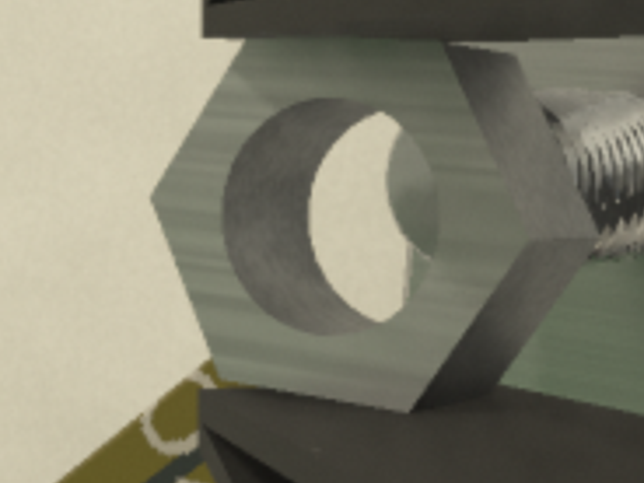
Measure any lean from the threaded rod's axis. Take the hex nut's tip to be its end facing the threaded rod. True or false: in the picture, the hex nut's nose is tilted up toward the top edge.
False
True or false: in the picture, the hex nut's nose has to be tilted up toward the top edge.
True
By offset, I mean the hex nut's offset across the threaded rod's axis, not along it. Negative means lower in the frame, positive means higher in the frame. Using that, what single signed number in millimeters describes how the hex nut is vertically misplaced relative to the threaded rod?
-2.0 mm
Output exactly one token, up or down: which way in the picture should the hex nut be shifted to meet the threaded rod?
up
